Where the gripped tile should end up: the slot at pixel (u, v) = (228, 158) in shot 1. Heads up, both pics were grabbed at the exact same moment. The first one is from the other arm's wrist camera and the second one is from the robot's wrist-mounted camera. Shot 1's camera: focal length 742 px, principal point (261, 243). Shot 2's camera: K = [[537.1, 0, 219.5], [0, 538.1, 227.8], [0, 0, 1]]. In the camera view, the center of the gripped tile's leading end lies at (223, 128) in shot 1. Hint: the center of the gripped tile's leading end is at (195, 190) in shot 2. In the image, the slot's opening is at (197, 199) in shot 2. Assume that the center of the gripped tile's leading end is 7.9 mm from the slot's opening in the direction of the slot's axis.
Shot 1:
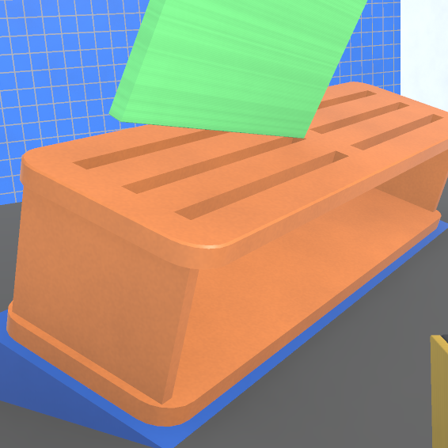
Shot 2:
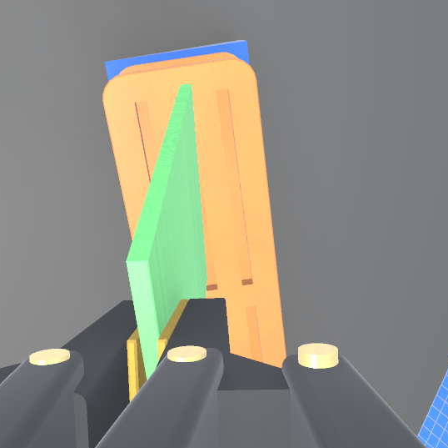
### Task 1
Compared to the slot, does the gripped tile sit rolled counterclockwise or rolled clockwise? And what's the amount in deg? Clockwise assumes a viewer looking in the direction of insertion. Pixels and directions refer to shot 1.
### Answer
clockwise, 4°
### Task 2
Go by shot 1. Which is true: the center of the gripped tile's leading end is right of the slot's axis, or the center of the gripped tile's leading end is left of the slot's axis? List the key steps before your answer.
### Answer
Leading end at (223, 128), slot at (228, 158)
Gap along the axis ≈ 7.9 mm
Pushed straight in, it lands at (215, 163)
Its miss has a component of 11.7 px left
Scale that way ≈ 4.65 px/mm
Offset = 11.7 / 4.65 = 2.5 mm
Answer: left
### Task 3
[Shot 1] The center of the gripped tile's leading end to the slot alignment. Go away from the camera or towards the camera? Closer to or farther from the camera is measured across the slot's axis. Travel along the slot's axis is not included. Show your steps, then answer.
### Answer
Shot 1: leading end at (223, 128), slot at (228, 158)
Shot 2: leading end at (195, 190), slot at (197, 199)
Let g be the gap along the axis, d the offset away from shot 1's camera, and s the offset to the right in shot 1
s ≈ -2.5 mm
In shot 1 it looks 5.8 mm out along the axis: 0.94 g + 0.33 d = 5.8
In shot 2 it looks -2.7 mm out along the axis: 0.31 g + 0.79 d + 0.53 s = -2.7
Solving: g = 7.9 mm, d = -4.8 mm
Answer: away
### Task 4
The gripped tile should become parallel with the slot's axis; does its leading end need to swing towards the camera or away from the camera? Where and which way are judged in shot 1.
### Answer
away
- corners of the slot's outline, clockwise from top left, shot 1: (121, 186), (294, 133), (306, 139), (136, 194)
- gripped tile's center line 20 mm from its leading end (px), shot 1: (261, 37)
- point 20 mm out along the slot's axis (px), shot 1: (248, 69)
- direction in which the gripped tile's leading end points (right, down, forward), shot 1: [-0.40, 0.86, 0.32]
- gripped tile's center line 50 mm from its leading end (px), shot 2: (180, 293)
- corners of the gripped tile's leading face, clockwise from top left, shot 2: (180, 84), (191, 83), (207, 277), (198, 277)
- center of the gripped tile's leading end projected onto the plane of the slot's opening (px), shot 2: (194, 183)
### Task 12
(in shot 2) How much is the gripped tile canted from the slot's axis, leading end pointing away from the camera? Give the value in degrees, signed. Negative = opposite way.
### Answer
-10
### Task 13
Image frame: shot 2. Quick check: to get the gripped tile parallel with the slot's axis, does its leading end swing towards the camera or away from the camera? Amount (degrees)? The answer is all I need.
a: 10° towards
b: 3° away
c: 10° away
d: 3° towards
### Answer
c
